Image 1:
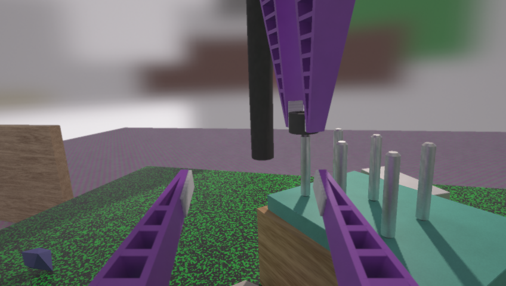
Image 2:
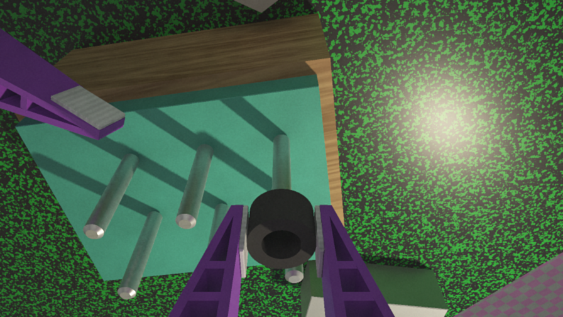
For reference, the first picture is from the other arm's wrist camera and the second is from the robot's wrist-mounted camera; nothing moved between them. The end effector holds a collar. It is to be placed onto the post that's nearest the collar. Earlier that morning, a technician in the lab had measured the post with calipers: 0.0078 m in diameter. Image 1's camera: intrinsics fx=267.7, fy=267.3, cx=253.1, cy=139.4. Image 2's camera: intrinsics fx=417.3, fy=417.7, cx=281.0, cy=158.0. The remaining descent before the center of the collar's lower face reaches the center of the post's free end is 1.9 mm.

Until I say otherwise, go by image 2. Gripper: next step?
It's lined up and straight, so guide it straight on.
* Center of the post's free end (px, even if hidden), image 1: [305, 134]
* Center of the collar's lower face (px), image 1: [303, 132]
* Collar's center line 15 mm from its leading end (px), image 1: [303, 113]
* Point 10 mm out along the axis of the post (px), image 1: [305, 121]
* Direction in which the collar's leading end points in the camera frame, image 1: [0.04, 0.98, 0.20]
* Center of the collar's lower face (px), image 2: [281, 213]
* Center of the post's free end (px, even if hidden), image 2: [281, 213]
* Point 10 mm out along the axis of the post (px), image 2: [281, 232]
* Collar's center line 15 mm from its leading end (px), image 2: [281, 243]
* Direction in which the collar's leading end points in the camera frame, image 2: [0.00, -0.56, 0.83]
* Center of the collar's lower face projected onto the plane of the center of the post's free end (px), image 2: [281, 210]
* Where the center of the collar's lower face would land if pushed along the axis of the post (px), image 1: [303, 134]
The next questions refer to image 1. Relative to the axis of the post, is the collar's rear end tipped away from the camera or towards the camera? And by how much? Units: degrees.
0°
